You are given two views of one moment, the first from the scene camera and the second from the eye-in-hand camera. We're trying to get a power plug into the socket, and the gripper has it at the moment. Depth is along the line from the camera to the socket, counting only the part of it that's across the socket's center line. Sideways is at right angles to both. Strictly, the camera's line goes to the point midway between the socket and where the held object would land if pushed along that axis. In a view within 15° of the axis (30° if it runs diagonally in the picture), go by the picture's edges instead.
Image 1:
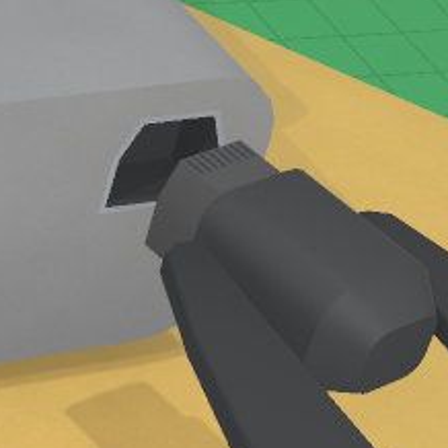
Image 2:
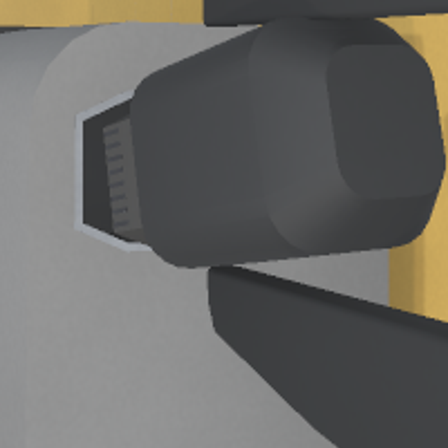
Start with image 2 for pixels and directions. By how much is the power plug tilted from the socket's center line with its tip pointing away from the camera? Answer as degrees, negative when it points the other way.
2
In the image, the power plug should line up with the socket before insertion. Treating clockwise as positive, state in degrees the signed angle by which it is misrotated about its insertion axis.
-2°
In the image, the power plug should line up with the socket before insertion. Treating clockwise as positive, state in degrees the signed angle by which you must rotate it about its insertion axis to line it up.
+2°
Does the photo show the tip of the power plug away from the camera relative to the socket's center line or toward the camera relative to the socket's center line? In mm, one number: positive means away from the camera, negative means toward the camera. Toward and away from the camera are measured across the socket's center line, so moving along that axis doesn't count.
-1.1
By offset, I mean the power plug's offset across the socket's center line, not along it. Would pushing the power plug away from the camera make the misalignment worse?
No
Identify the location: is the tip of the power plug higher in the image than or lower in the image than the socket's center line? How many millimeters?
lower, 0.3 mm
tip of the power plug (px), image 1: (197, 189)
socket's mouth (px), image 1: (166, 161)
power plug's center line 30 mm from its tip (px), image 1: (349, 315)
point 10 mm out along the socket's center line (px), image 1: (202, 202)
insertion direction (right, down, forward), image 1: [-0.33, -0.58, 0.74]
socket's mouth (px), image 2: (140, 170)
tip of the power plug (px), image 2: (165, 177)
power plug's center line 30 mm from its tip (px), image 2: (325, 136)
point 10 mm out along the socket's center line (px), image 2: (182, 177)
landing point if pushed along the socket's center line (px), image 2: (131, 171)
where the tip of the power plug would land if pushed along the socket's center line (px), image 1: (168, 155)
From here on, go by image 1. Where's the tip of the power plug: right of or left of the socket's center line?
right
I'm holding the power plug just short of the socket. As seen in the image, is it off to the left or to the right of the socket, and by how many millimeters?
To the right, 0.7 mm
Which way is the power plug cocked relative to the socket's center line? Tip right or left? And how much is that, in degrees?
left, 8 degrees
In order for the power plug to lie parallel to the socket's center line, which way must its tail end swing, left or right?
left
